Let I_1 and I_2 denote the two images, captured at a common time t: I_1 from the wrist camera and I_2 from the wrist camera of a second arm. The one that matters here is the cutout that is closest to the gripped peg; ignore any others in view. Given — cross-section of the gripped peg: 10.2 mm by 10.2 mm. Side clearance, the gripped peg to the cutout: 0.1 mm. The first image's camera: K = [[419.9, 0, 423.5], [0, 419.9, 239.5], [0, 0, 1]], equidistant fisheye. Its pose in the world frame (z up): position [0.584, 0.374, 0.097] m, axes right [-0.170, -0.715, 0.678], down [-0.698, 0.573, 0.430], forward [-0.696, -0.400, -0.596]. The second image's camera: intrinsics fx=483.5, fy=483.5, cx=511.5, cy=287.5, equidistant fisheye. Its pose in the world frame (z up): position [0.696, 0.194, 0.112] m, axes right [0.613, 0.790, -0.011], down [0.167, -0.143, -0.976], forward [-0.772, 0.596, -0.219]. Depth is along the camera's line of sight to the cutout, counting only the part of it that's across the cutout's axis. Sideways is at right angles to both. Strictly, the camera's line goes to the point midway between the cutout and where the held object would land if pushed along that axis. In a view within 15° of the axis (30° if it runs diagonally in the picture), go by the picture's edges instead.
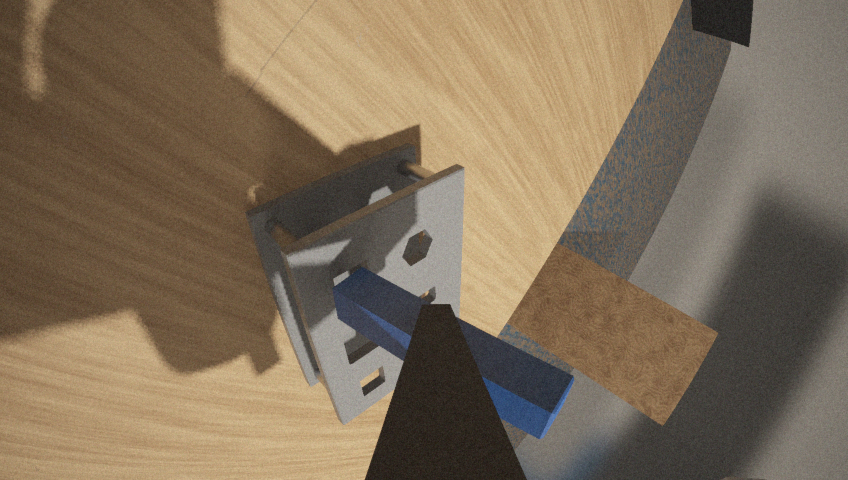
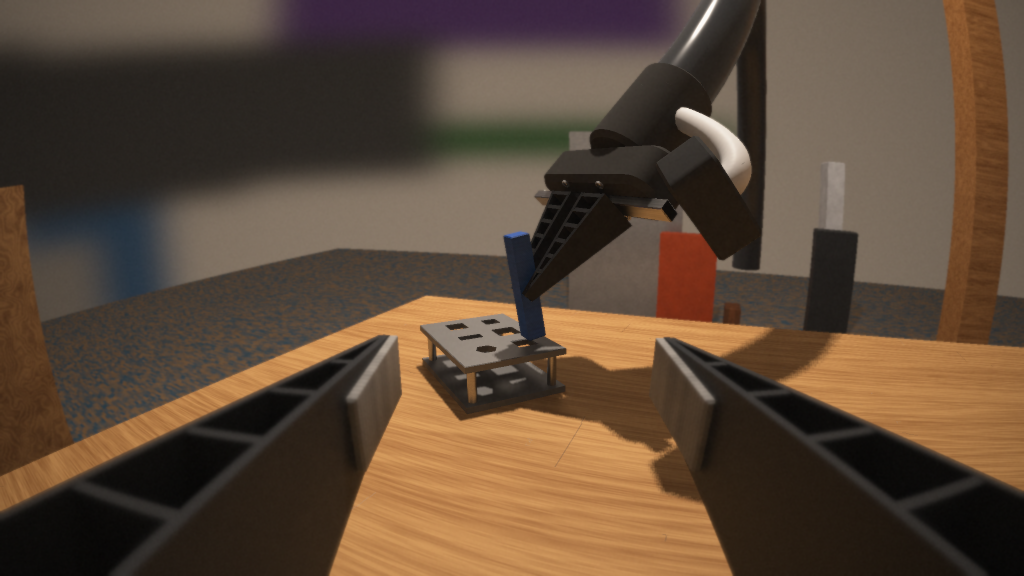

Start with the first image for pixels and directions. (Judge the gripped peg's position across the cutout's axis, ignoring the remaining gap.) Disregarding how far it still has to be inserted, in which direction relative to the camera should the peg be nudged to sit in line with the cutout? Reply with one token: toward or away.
away
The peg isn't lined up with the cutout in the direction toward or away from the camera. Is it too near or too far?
Too near
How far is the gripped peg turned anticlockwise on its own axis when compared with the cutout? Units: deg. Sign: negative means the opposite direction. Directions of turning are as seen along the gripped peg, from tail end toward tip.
-3
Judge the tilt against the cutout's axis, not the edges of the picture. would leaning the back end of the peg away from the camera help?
no
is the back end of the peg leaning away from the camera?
yes
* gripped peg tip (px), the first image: (348, 291)
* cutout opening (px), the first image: (354, 285)
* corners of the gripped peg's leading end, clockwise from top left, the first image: (332, 287), (359, 268), (362, 295), (337, 314)
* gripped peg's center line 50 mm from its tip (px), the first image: (530, 394)
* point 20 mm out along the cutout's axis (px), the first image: (403, 327)
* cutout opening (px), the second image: (524, 342)
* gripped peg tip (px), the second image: (533, 336)
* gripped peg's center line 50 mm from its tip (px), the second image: (518, 246)
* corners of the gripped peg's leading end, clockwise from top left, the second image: (522, 336), (537, 331), (544, 335), (529, 341)
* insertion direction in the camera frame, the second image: [0.01, 0.98, 0.22]
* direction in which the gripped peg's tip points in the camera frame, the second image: [0.17, 0.94, 0.28]
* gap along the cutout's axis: 4 mm
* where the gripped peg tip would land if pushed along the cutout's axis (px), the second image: (533, 342)
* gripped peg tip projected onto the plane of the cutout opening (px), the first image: (339, 283)
